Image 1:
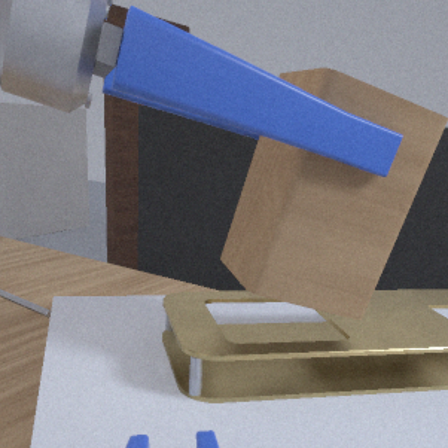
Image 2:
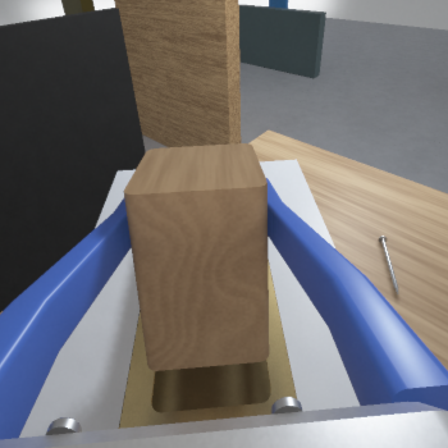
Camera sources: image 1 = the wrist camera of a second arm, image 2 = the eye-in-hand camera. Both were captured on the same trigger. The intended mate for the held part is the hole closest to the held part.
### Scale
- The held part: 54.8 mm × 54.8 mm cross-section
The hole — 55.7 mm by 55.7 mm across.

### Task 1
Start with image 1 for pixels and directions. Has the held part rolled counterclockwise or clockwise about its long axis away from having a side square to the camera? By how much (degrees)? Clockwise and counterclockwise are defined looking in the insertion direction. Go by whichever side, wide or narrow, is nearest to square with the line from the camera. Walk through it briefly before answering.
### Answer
Across its leading end, its midline runs from [232, 273] to [338, 300]
Square to the camera, that would run from [231, 267] to [344, 308]
So it's rolled about 25° counterclockwise
Answer: 25 degrees counterclockwise

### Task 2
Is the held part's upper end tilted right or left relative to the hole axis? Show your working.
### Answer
Leading end at [287, 287]
50 mm back along its center line: [327, 178]
If it were straight, that would be at [301, 173]
The difference has a component of 27.5 px right
At about 2.39 px/mm, that's 27.5 / 2.39 = 11.5 mm
Its upper end leans asin(11.5 / 50) = 13° that way, so its leading end points left
Answer: right

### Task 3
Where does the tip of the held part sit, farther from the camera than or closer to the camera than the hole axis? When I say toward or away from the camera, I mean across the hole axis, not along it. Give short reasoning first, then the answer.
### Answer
Image 1: leading end at [287, 287], hole at [272, 318]
Image 2: leading end at [208, 315], hole at [210, 342]
Let g be the gap along the axis, d the offset away from image 1's camera, and s the offset to the right in image 1
s ≈ 5.0 mm
In image 1 it looks 14.6 mm out along the axis: 0.94 g + 0.34 d = 14.6
In image 2 it looks 0.5 mm across the axis (right is positive): -0.89 d + 0.45 s = 0.5
Solving: g = 14.8 mm, d = 2.0 mm
Answer: farther

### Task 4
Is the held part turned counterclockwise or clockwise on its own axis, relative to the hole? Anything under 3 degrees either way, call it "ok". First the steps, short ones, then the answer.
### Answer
Across its leading end, its midline runs from [232, 273] to [338, 300]
Matched to the hole, that would run from [232, 273] to [338, 300]
So it's rolled about 0°
Answer: ok

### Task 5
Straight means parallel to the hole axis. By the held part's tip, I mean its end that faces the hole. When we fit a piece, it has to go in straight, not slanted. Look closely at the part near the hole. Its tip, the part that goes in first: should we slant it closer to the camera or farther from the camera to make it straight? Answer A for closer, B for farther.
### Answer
B

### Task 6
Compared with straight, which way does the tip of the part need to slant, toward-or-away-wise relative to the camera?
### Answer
Away from the camera
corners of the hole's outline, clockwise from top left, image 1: [202, 299], [306, 298], [354, 339], [229, 343]
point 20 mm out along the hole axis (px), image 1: [277, 276]
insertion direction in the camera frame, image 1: [-0.07, 0.91, 0.40]
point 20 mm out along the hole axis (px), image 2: [208, 320]
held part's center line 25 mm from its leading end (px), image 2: [206, 274]
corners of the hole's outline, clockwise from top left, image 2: [163, 297], [256, 289], [273, 402], [149, 413]
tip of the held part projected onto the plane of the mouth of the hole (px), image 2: [210, 332]
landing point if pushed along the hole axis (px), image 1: [283, 317]
